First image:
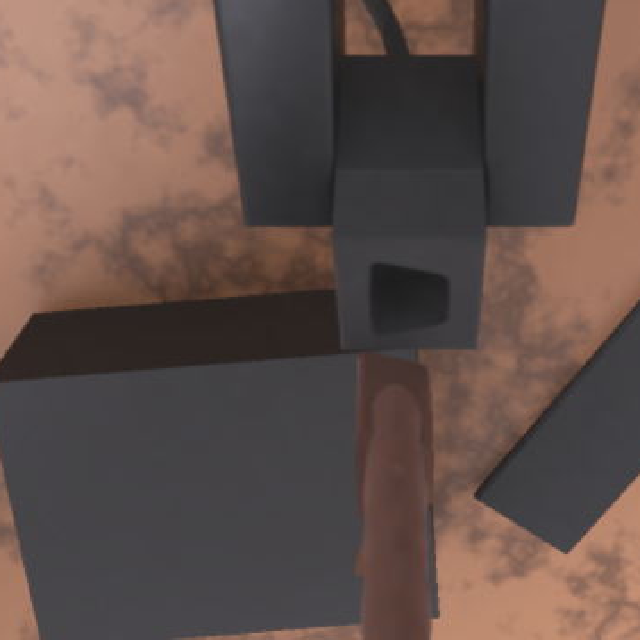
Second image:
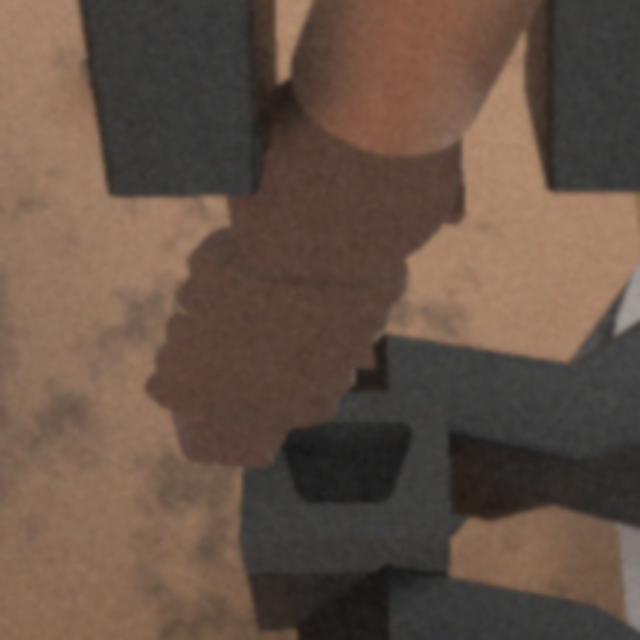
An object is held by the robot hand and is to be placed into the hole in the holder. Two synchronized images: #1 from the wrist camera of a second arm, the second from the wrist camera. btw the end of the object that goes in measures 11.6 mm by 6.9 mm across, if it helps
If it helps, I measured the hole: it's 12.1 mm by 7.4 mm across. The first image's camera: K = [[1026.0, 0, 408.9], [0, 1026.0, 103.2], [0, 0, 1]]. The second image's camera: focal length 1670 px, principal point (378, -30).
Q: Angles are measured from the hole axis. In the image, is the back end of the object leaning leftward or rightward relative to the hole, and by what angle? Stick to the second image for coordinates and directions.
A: Rightward, 14.9°
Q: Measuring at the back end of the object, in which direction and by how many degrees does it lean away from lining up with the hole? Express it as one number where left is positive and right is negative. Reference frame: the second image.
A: -14.9°
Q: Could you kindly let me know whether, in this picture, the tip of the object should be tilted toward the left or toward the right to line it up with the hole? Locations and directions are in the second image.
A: The tip should be tilted toward the right.
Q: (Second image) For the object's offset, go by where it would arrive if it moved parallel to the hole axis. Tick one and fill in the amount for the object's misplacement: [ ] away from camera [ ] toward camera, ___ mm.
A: Away from camera, 3.1 mm
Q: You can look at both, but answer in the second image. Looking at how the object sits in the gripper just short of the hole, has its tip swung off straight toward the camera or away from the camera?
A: Its tip has swung 3.6° away from the camera.
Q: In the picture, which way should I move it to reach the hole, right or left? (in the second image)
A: right
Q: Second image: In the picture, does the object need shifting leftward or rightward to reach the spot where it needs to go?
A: It needs shifting rightward.
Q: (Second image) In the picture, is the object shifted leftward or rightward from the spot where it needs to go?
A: It's shifted leftward.
